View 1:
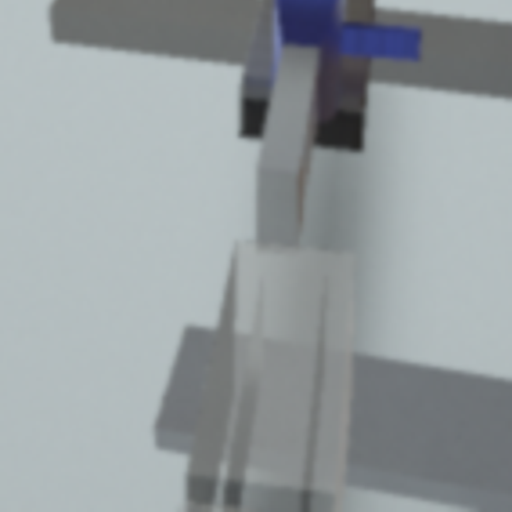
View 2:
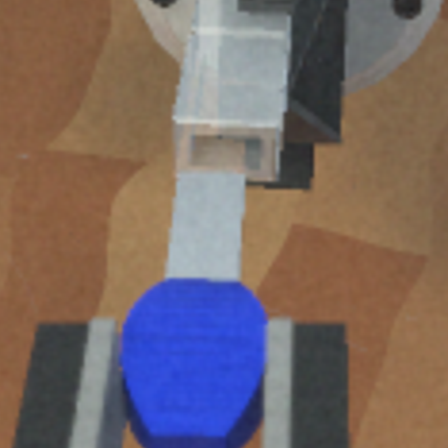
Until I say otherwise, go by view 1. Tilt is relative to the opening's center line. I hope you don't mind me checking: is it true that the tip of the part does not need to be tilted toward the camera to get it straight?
Yes
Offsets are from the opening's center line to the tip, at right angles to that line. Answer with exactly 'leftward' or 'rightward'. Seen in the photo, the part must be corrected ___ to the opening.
rightward
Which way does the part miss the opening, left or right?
left
